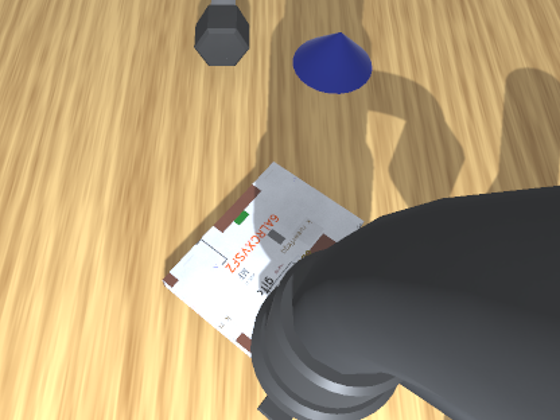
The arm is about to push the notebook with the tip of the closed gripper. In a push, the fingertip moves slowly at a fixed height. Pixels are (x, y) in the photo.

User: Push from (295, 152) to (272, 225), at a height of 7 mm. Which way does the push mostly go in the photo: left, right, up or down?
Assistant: down

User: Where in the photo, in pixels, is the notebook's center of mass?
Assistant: (265, 252)

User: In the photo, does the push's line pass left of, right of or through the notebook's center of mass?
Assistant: Through it

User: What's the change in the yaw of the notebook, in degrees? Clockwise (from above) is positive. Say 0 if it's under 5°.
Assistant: 0
